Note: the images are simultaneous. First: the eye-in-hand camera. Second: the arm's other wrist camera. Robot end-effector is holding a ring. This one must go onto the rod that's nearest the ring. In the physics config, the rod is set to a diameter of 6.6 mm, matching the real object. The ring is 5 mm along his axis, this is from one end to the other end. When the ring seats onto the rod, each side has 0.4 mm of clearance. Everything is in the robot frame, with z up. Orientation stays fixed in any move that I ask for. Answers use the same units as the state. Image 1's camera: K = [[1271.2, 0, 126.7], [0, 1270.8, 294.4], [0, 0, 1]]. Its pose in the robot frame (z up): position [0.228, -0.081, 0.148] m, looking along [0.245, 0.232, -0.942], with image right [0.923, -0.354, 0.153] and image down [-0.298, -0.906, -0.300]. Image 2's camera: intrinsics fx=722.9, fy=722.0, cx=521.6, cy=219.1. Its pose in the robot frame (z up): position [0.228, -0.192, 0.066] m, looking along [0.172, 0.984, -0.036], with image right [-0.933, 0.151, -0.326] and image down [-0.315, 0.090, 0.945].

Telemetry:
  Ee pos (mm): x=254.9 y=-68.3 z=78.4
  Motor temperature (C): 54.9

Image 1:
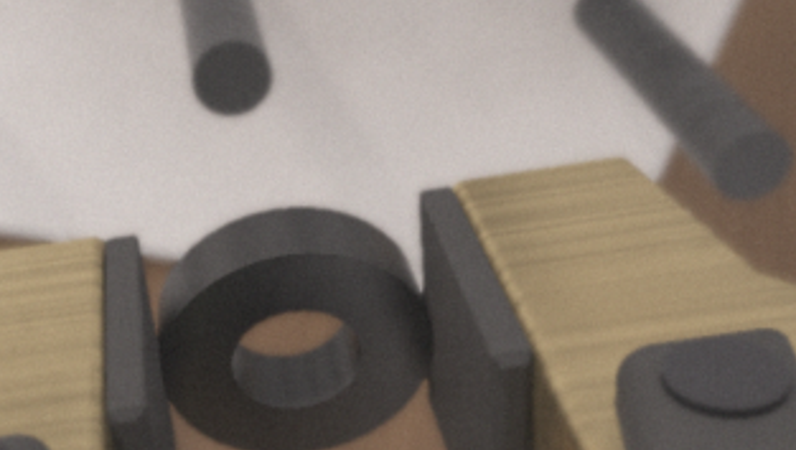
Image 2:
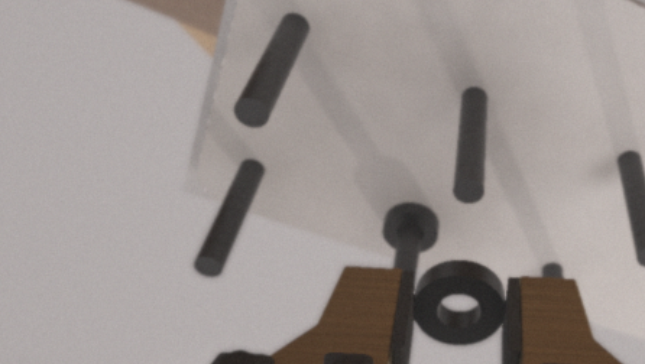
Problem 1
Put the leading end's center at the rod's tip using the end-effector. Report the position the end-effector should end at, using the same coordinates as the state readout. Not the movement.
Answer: x=265.5 y=-45.5 z=59.6
